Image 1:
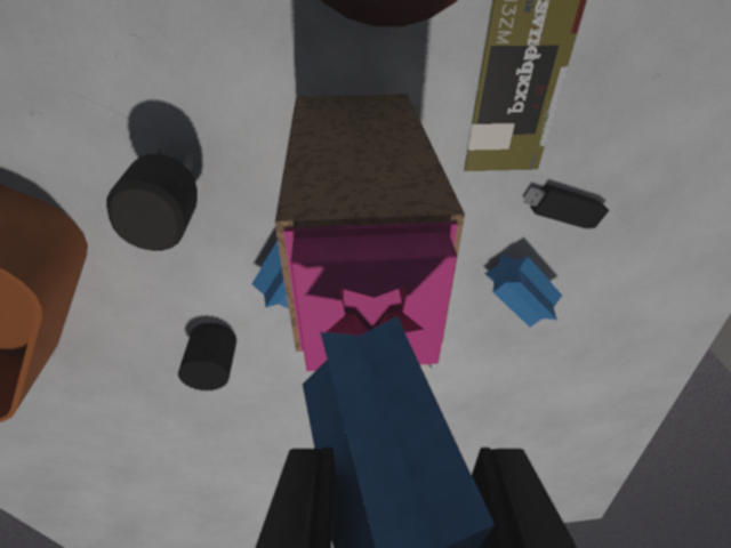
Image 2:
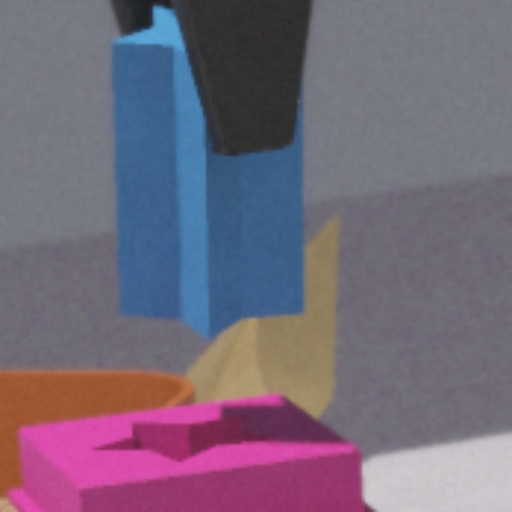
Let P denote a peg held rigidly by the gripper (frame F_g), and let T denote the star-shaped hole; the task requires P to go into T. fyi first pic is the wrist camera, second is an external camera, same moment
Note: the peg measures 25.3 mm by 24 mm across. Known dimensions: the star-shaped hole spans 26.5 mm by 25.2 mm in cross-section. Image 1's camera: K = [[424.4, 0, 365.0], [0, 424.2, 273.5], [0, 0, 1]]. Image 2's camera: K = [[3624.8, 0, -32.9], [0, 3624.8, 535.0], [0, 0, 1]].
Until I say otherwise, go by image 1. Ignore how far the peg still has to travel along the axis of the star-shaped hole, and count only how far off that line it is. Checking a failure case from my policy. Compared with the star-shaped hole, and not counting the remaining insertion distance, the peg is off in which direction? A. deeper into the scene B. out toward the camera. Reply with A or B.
B

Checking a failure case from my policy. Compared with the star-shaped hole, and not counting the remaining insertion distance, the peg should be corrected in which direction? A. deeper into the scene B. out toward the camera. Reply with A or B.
A

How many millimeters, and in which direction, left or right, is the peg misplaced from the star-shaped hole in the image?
4.1 mm, left

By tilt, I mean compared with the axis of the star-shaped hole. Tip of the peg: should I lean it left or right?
Right.

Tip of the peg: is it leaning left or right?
Left.

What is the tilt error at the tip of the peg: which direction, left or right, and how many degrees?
Left, 11°
